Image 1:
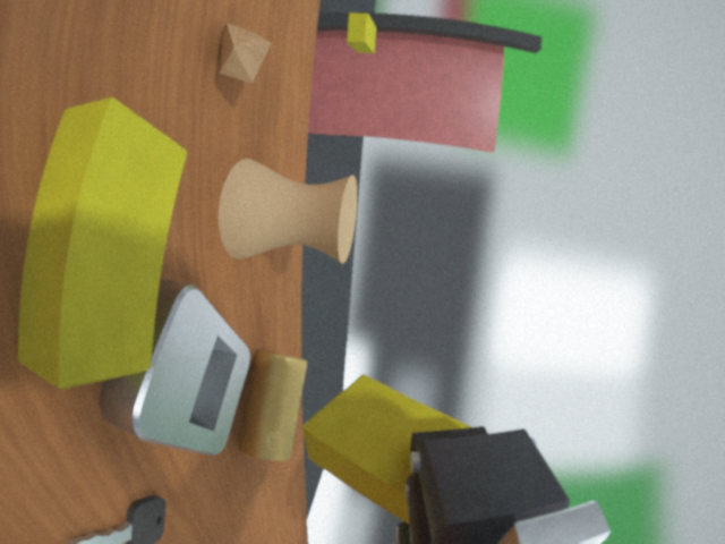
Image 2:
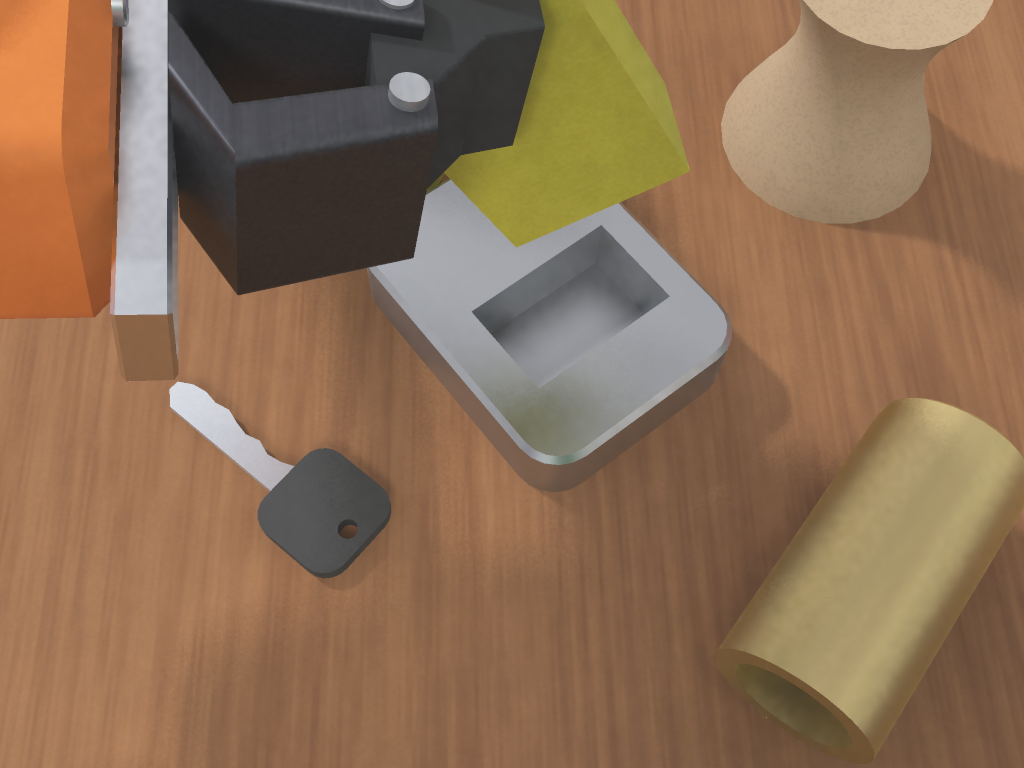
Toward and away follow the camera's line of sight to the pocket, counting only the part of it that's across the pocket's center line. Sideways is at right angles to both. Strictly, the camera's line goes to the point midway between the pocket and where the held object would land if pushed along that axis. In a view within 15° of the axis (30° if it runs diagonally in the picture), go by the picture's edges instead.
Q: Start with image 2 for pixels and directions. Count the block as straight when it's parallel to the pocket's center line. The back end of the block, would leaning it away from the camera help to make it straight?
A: Yes

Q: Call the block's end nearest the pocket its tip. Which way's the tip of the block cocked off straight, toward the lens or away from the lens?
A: Away

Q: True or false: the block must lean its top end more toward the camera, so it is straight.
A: False

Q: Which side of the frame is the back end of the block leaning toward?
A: Left

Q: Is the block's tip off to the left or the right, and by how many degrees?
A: The right, 27.8°

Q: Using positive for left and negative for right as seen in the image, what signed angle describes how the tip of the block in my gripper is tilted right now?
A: -27.8°

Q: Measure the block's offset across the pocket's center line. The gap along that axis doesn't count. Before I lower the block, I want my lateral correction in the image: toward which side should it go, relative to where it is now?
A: The left.

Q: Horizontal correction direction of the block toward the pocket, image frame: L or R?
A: L

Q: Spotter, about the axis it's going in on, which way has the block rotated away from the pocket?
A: Clockwise

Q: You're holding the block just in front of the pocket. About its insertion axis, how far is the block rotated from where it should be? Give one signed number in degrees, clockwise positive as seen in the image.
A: +28.6°

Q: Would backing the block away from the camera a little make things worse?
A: No

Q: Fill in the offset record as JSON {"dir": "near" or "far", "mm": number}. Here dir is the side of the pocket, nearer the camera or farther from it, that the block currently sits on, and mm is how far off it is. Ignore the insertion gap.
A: {"dir": "near", "mm": 1}
